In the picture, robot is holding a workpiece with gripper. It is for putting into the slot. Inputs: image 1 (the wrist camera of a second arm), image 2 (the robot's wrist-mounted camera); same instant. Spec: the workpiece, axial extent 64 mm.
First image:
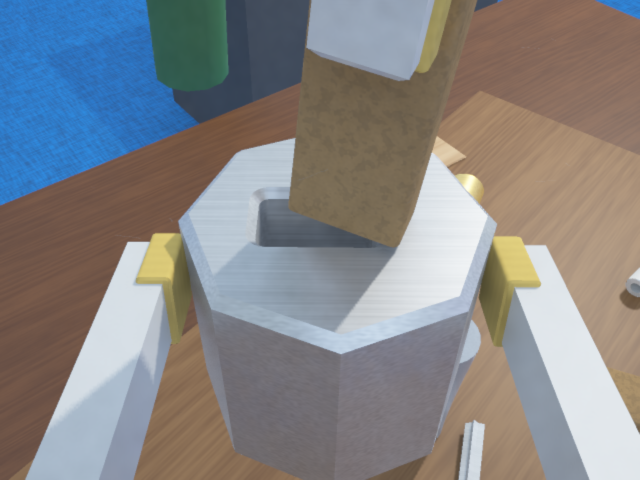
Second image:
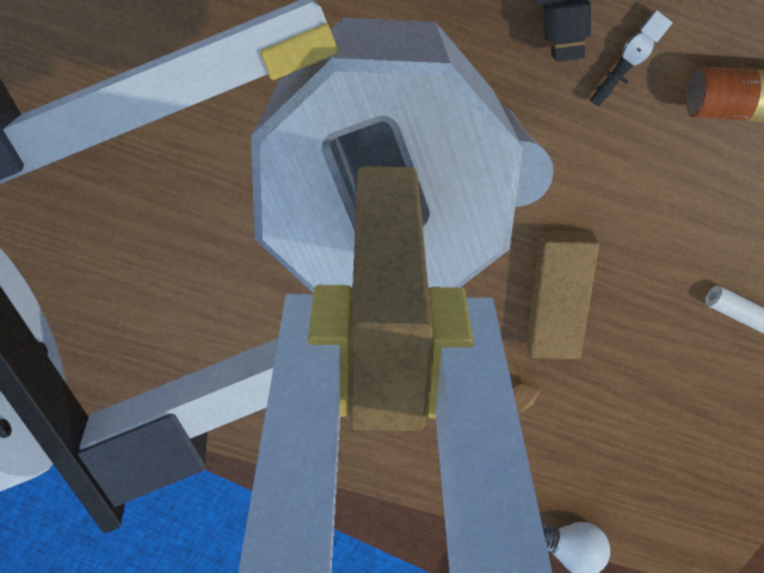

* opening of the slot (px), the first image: (317, 215)
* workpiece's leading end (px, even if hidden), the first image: (351, 210)
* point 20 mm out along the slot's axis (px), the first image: (317, 142)
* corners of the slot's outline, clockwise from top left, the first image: (259, 192), (375, 193), (379, 241), (253, 240)
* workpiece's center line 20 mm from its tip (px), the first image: (366, 137)
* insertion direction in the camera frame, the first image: [-0.01, 0.72, 0.70]
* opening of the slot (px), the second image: (376, 182)
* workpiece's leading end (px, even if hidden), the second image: (386, 212)
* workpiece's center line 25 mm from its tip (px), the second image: (387, 266)
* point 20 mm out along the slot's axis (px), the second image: (376, 213)
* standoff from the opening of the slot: 2.0 mm
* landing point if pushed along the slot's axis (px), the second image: (386, 209)
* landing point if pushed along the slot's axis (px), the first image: (351, 217)
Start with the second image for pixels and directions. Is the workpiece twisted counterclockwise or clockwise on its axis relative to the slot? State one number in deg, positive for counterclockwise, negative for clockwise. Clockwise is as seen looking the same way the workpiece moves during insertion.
-22
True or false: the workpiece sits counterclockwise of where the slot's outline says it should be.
False.
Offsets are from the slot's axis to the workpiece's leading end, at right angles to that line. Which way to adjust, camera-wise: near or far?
Near.
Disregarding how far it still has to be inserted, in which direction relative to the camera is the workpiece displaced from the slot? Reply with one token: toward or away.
away
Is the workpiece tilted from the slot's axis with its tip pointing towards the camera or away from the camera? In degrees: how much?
6° towards
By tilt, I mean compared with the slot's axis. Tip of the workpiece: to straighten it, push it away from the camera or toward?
Away
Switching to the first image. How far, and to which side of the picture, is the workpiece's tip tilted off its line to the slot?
6° to the left
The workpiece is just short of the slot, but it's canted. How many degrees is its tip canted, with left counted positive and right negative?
+6°
